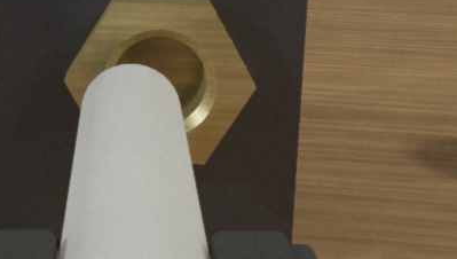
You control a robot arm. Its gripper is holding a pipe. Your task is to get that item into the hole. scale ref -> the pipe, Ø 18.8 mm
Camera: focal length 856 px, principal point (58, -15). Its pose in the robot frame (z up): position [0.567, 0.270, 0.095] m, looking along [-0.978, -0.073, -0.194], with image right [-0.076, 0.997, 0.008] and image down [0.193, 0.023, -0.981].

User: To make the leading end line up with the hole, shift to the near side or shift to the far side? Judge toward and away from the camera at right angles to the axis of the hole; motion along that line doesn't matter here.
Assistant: Near side

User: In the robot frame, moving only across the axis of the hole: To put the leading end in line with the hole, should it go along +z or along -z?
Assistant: +z

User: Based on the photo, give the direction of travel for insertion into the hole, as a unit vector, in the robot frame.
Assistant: [-1.00, 0.00, 0.00]

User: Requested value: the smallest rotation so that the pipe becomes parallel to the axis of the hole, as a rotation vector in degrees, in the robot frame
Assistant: [0, 0, 0]

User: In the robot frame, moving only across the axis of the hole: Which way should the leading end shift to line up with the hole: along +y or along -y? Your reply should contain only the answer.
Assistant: +y
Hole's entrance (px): (159, 84)
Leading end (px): (130, 111)
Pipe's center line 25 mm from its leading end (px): (131, 163)
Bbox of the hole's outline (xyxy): [112, 39, 207, 129]
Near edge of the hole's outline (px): (156, 39)
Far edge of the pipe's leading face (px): (134, 158)
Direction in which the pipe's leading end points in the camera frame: [0.08, -0.19, 0.98]
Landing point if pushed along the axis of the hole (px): (130, 94)
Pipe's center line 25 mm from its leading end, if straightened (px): (131, 163)
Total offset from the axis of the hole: 6 mm
